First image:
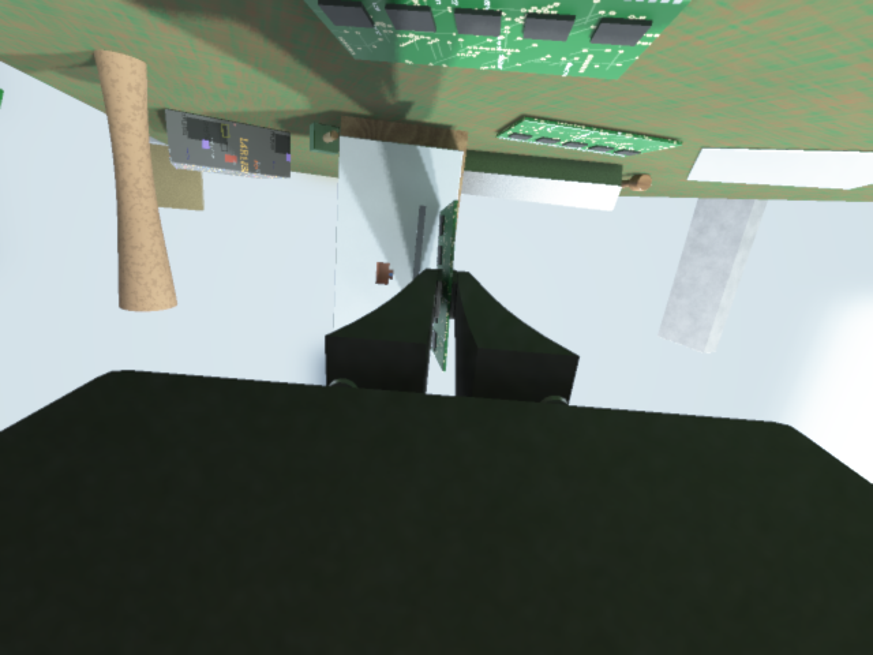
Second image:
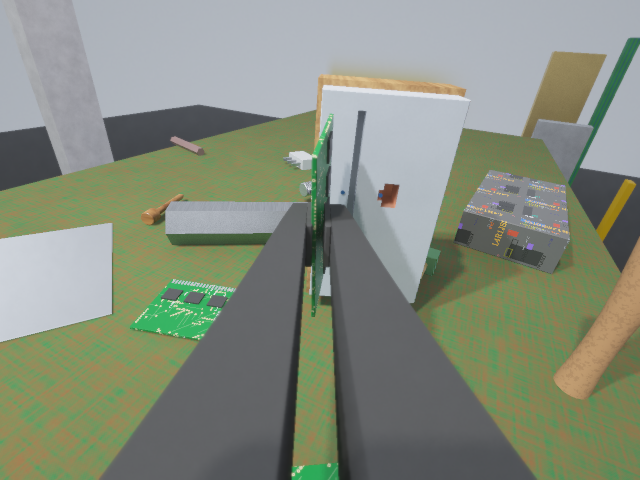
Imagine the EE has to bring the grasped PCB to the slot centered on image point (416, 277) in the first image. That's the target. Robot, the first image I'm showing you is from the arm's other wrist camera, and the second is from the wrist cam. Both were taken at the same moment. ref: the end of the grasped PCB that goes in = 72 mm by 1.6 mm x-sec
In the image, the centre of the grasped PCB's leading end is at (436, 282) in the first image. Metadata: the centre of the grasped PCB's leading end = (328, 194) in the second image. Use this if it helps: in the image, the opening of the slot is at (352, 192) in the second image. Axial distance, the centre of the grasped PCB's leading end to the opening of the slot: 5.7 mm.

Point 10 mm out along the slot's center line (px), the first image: (415, 280)
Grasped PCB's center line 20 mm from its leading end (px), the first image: (442, 285)
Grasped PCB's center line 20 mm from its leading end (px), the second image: (322, 217)
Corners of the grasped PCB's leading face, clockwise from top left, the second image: (329, 117), (333, 117), (327, 252), (324, 251)
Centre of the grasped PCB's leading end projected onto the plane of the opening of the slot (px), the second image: (328, 189)
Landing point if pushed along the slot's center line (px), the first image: (436, 280)
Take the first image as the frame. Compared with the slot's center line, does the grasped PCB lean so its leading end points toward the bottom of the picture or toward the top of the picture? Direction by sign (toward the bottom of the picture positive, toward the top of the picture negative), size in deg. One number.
7
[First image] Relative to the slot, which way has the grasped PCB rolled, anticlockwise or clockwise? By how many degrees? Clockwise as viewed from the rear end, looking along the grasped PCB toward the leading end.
Anticlockwise, 2 deg
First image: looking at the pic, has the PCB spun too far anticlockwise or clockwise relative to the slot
anticlockwise
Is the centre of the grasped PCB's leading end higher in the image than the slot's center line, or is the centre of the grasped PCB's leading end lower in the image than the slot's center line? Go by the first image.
Lower
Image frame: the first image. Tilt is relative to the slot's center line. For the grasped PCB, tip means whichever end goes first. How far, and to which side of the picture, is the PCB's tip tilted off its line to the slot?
6° to the left
